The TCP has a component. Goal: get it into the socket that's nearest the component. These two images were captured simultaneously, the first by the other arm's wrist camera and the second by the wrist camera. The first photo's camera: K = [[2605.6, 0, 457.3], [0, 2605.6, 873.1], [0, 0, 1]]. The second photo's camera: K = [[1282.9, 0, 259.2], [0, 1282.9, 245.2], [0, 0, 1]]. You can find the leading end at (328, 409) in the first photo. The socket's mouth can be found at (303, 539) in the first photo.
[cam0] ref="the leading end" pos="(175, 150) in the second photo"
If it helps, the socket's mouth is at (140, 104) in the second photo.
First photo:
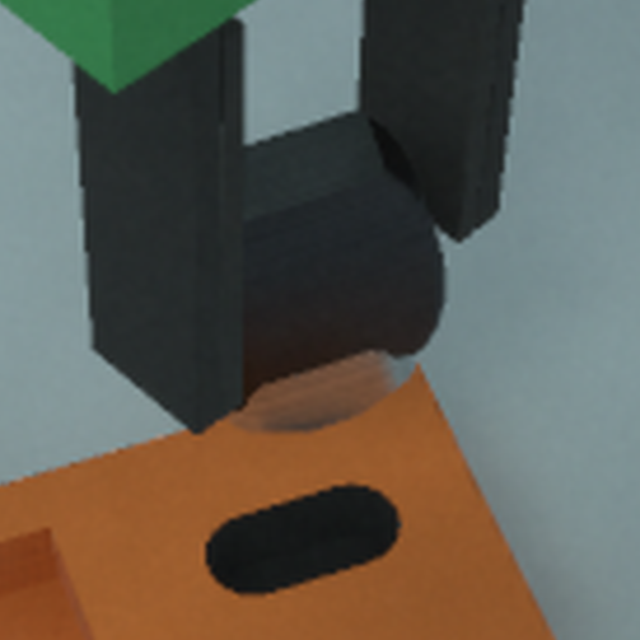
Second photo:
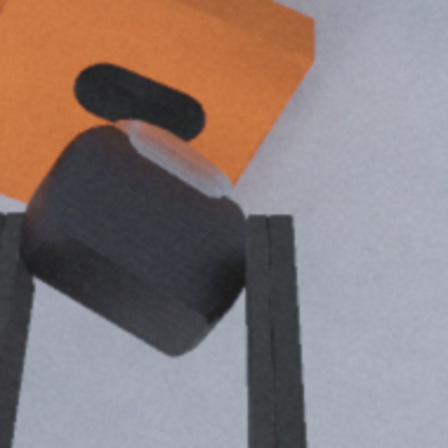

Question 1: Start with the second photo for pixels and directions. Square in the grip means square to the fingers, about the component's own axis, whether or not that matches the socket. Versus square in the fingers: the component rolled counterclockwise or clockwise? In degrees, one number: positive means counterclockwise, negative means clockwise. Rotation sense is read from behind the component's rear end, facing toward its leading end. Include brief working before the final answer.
Across its leading end, its midline runs from (149, 133) to (201, 166)
Square in the fingers, that would run from (145, 147) to (205, 153)
So it's rolled about 31° clockwise
So: -31
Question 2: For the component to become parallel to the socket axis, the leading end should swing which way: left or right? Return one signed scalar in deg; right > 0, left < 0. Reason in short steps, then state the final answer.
Leading end at (175, 150)
30 mm back along its center line: (120, 285)
If it were straight, that would be at (155, 310)
The difference has a component of 38.1 px left
At about 8.62 px/mm, that's 38.1 / 8.62 = 4.4 mm
Its rear end leans asin(4.4 / 30) = 8° that way, so its leading end points right
So: -8
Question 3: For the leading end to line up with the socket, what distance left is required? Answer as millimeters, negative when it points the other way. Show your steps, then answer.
Leading end at (175, 150), socket at (140, 104)
Gap along the axis ≈ 12.9 mm
Pushed straight in, it lands at (182, 93)
Its miss has a component of 40.0 px right
Scale that way ≈ 7.06 px/mm
Offset = 40.0 / 7.06 = 5.7 mm
So: +5.7
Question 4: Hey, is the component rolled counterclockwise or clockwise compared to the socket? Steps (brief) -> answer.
Across its leading end, its midline runs from (149, 133) to (201, 166)
Matched to the socket, that would run from (147, 136) to (202, 164)
So it's rolled about 6° clockwise
So: Clockwise
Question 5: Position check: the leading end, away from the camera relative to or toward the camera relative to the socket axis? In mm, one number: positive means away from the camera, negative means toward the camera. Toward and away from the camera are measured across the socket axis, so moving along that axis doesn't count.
-3.0
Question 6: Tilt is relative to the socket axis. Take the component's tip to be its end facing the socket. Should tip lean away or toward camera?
toward
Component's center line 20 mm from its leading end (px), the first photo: (285, 271)
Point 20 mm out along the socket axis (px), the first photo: (297, 411)
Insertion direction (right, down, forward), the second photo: [0.03, -0.68, 0.73]
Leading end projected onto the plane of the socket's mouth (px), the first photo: (330, 490)
